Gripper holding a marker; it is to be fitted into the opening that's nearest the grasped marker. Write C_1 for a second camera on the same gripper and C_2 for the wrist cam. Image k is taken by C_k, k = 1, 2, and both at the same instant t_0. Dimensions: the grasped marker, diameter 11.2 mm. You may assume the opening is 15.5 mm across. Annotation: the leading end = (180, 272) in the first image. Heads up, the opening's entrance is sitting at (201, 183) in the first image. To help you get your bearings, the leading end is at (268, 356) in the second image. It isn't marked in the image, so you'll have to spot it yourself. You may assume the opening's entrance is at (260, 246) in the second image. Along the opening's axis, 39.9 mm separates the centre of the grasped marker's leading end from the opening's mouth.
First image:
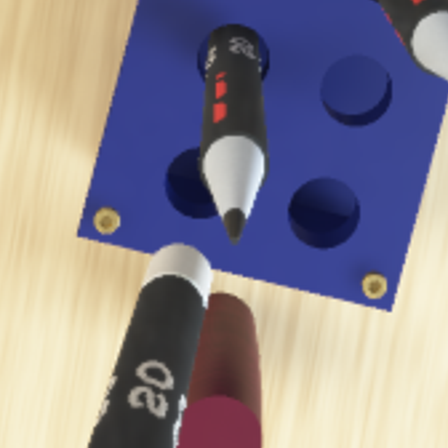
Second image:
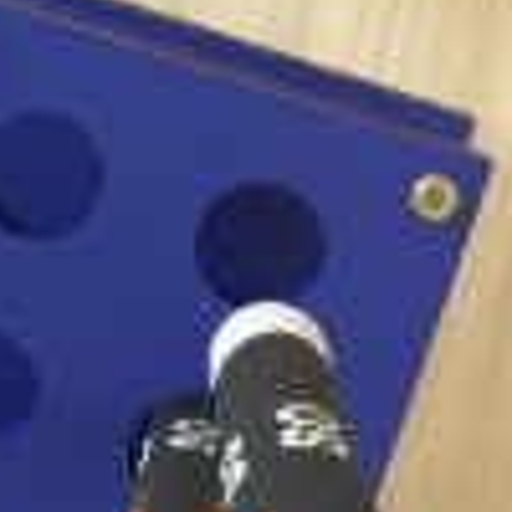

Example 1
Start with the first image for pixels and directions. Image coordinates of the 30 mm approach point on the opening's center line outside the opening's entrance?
(196, 252)
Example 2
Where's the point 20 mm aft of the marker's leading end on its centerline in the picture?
(161, 341)
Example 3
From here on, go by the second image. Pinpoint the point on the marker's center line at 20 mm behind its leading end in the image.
(282, 419)
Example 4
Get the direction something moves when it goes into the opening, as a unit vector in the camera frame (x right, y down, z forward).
[0.01, -0.21, 0.98]
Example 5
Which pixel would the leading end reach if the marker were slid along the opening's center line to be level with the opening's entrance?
(280, 260)
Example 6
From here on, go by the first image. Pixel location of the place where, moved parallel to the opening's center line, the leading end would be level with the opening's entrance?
(189, 176)
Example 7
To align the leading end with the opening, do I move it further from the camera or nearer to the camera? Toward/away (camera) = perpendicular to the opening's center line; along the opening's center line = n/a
Further
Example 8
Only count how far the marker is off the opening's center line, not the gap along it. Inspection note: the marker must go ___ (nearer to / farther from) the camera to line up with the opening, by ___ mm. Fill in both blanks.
Farther from, 1.3 mm
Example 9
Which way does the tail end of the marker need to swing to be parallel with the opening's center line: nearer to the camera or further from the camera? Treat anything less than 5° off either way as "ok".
ok
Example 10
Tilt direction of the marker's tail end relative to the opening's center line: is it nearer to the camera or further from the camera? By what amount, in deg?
1.0° further
